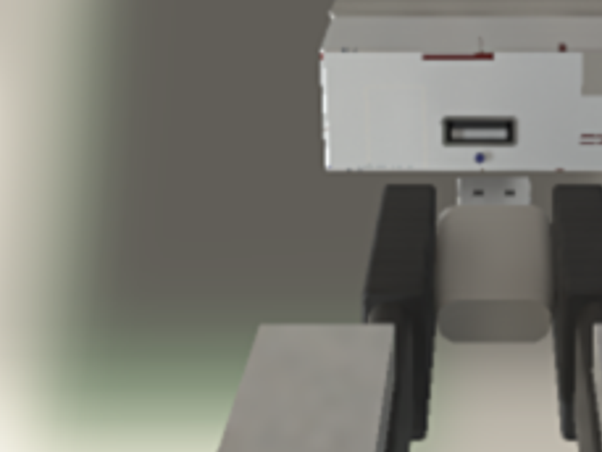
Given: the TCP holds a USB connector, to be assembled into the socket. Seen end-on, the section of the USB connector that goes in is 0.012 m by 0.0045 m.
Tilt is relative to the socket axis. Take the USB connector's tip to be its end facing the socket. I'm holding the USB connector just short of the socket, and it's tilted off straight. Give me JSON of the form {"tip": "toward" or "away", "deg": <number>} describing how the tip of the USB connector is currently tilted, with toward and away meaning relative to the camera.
{"tip": "away", "deg": 3}
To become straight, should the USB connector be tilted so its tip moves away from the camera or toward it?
It should be tilted so its tip moves toward the camera.
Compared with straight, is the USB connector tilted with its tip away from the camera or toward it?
It's tilted with its tip away from the camera.
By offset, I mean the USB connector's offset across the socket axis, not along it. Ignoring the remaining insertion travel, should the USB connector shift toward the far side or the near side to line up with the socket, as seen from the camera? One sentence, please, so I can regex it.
It should shift toward the near side.
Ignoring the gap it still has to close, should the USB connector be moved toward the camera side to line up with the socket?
Yes
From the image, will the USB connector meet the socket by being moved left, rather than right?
Yes
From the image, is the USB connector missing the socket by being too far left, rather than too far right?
No
